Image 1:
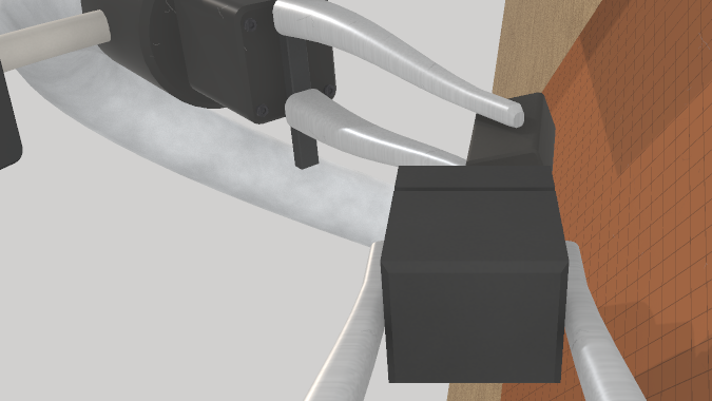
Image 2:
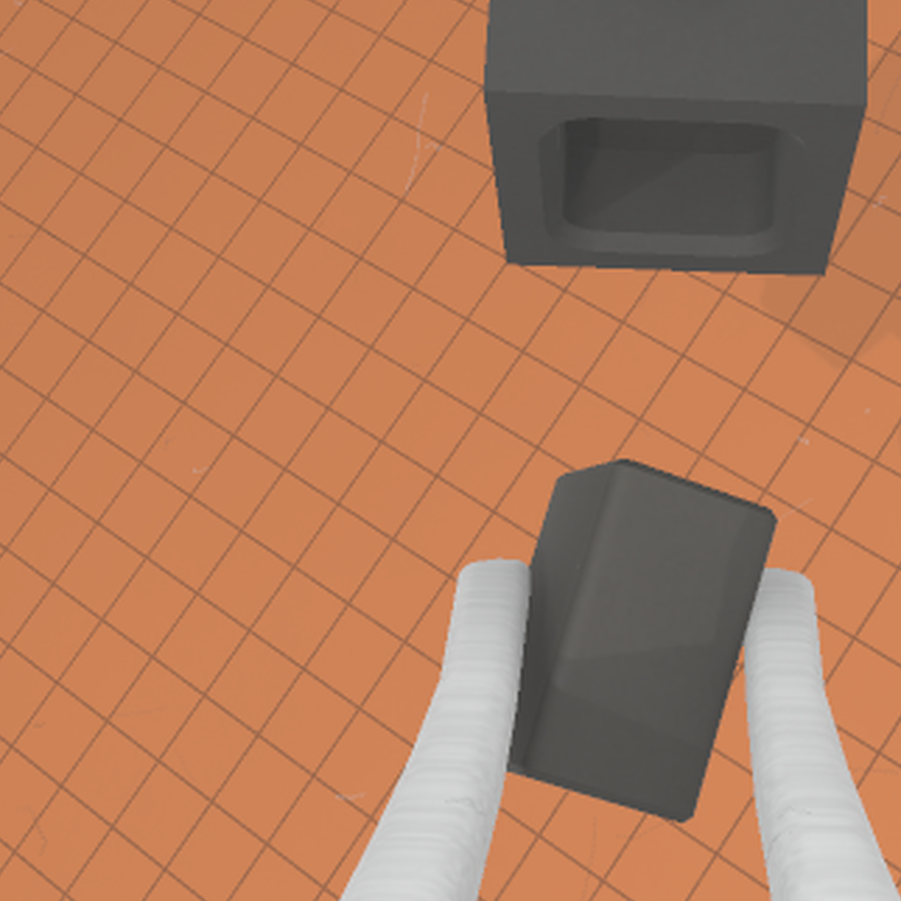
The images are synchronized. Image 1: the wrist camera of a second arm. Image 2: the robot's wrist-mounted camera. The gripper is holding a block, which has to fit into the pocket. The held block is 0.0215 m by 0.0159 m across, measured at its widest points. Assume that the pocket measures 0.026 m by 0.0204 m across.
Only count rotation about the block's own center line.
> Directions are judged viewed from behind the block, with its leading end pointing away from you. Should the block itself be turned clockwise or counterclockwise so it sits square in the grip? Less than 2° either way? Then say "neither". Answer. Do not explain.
Counterclockwise
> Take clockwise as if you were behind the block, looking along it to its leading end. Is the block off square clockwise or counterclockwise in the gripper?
Clockwise
